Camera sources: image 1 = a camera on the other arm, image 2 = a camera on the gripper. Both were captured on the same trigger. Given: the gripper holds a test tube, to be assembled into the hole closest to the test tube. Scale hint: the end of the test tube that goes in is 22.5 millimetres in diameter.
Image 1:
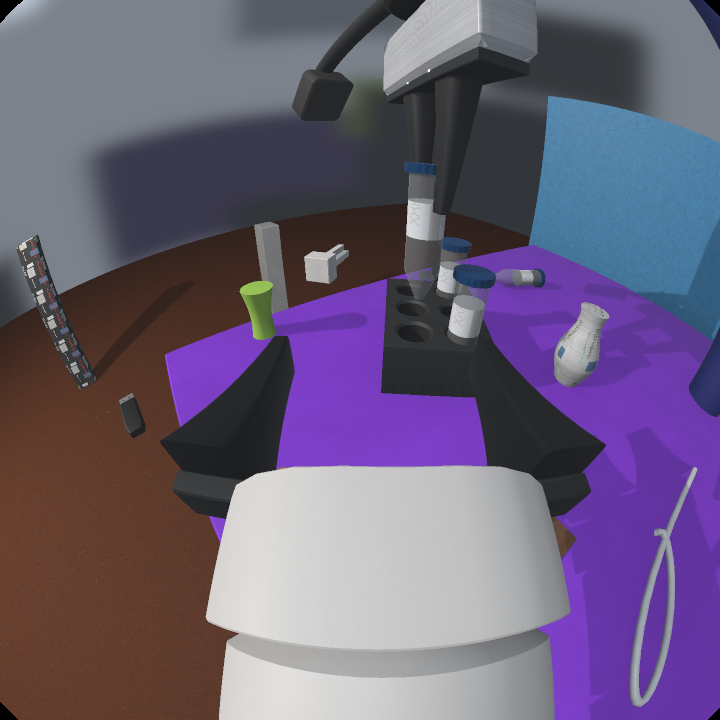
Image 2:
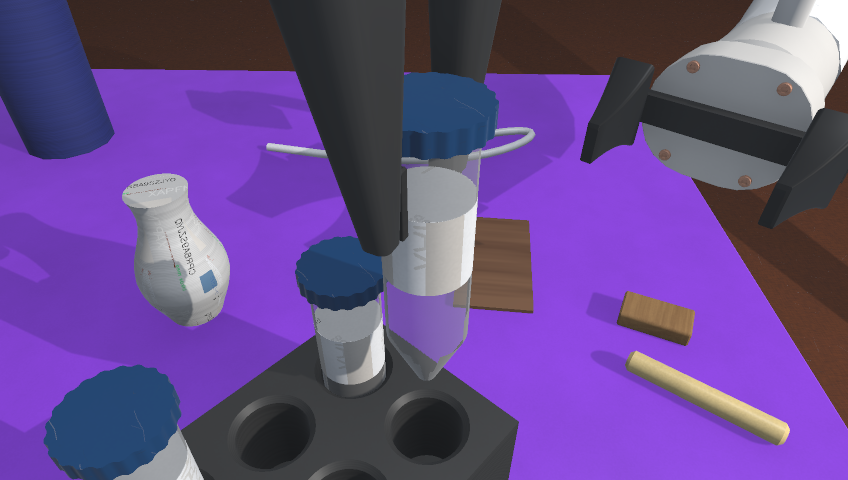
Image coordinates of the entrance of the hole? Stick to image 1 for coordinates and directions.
(414, 331)

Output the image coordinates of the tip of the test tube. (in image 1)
(418, 298)

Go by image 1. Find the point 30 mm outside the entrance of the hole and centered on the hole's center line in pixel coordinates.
(418, 292)

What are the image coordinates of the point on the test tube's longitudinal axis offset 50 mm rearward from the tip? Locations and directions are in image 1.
(425, 224)

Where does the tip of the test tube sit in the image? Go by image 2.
(426, 372)

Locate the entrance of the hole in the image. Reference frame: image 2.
(427, 424)

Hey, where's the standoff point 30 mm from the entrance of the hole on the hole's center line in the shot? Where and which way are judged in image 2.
(427, 365)

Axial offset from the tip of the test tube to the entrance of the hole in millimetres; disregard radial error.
26 mm

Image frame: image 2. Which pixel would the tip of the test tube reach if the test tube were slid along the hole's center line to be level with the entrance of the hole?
(426, 423)

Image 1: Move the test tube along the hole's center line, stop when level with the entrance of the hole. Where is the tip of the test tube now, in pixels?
(415, 331)
